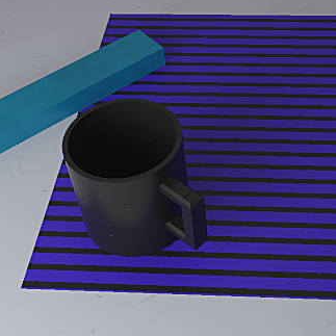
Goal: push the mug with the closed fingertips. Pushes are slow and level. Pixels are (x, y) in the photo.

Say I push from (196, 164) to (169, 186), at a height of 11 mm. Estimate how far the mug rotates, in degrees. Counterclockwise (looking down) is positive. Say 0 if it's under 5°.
0
